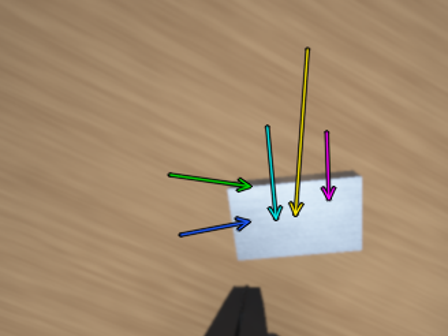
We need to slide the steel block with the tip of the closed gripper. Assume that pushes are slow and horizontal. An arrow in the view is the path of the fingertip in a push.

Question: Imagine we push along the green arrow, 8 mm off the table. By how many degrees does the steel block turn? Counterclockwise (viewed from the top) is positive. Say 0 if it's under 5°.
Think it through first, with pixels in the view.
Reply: The push goes from [169, 174] to [249, 186].
In the view, it goes mostly right.
The center of mass is at [295, 215].
The push's line passes above the center of mass.
Pushing right, above the center of mass, turns it clockwise.
Answer: -8
